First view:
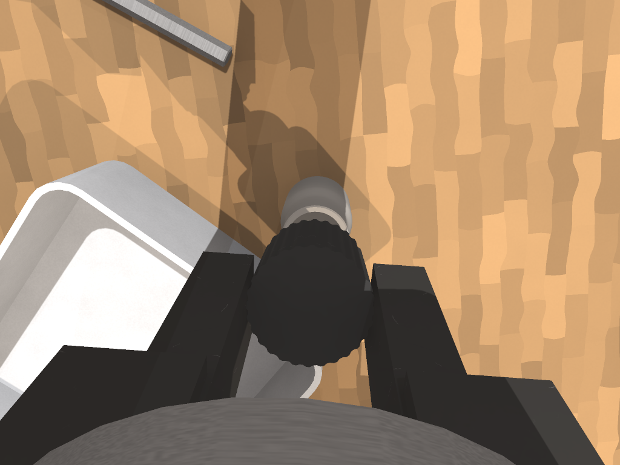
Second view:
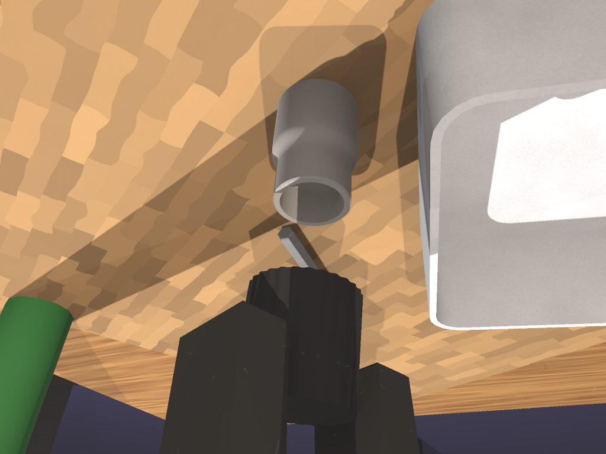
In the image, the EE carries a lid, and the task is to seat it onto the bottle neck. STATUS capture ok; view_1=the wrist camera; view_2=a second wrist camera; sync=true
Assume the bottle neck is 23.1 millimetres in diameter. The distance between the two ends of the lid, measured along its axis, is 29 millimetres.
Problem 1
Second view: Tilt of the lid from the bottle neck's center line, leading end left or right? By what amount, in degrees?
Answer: 3° right
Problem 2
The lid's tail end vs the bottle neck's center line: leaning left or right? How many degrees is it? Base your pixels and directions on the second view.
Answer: 3° left
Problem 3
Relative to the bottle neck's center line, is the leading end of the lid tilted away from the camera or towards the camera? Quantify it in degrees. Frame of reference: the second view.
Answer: 4° towards
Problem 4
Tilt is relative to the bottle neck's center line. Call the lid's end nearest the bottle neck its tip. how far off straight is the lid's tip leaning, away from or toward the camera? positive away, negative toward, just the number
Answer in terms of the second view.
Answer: -4°
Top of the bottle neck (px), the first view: (315, 238)
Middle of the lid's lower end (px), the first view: (313, 269)
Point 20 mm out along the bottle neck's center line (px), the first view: (313, 259)
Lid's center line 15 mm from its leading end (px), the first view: (311, 287)
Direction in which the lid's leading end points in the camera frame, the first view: [0.03, -0.22, 0.97]
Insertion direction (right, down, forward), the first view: [0.03, -0.30, 0.95]
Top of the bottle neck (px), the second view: (311, 203)
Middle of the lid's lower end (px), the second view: (305, 293)
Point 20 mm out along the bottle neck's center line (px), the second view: (308, 261)
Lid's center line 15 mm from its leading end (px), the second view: (298, 350)
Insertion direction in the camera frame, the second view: [0.06, -0.81, 0.59]
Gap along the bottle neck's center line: 30 mm
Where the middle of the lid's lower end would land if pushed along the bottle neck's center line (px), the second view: (311, 204)
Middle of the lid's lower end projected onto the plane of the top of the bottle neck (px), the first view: (315, 237)
